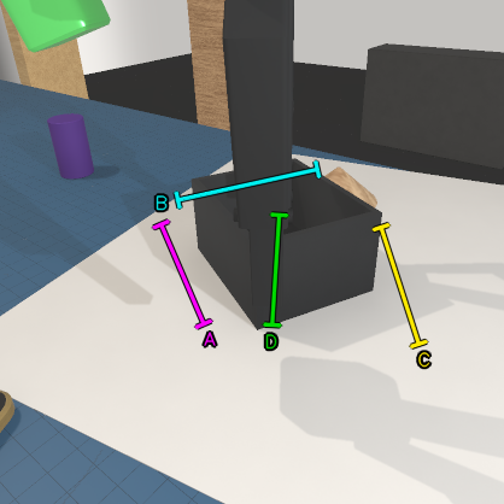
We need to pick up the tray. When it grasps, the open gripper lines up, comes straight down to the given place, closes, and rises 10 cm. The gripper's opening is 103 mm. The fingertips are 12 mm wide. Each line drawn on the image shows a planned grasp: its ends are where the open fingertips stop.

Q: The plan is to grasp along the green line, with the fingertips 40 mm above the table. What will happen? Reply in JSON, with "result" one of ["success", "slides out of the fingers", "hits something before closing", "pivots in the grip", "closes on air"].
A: {"result": "success"}
